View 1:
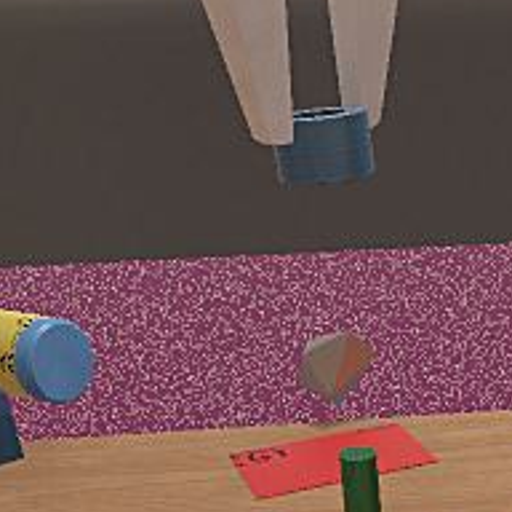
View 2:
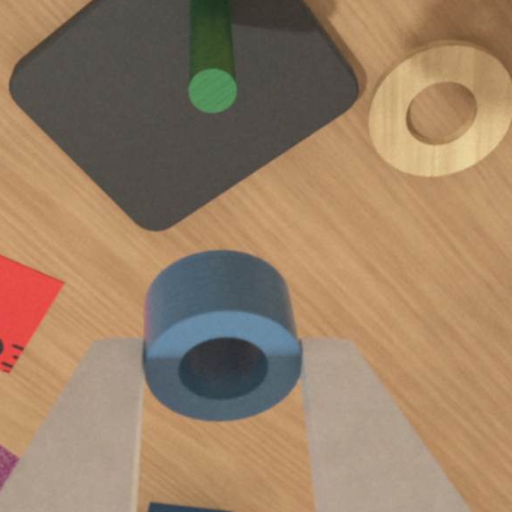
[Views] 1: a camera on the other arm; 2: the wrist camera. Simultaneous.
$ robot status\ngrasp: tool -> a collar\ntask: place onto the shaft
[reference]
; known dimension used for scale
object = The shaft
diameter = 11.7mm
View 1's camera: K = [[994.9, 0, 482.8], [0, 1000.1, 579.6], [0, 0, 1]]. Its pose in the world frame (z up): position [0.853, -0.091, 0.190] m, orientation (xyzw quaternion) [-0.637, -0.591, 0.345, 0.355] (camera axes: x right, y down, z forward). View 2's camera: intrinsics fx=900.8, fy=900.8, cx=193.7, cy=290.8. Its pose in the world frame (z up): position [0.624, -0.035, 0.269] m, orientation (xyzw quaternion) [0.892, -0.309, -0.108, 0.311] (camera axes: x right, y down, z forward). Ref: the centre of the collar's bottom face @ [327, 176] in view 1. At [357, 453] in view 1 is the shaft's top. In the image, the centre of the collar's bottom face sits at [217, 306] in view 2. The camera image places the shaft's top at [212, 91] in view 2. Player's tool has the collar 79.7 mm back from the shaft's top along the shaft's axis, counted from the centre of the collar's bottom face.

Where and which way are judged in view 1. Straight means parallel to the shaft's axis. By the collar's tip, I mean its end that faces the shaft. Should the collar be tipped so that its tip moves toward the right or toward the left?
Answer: Its tip should move toward the left.

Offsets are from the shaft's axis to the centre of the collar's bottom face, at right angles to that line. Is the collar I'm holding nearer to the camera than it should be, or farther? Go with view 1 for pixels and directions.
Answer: It's farther than it should be.

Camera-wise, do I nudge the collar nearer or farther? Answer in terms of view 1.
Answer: nearer
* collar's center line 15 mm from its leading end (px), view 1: [318, 115]
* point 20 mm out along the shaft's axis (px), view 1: [352, 391]
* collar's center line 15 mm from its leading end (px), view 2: [223, 367]
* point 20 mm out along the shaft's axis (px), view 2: [214, 130]
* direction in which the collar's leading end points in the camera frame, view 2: [-0.05, -0.66, 0.75]
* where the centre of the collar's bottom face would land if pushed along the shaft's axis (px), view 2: [210, 99]
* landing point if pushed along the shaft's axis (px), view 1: [353, 451]

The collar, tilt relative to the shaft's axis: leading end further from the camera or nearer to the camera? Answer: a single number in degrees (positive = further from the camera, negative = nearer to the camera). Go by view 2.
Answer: -3

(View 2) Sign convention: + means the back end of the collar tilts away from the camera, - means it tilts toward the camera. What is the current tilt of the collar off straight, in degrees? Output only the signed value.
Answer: +3

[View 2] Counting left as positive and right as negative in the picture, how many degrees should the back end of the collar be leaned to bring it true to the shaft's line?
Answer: 3°

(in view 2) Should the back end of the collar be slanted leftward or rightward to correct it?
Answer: It should be slanted leftward.
